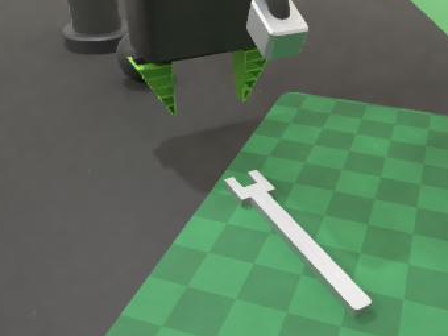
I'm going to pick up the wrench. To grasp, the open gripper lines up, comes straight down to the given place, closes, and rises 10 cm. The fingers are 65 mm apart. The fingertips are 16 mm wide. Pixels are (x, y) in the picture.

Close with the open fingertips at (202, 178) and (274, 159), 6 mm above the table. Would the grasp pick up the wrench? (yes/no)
no
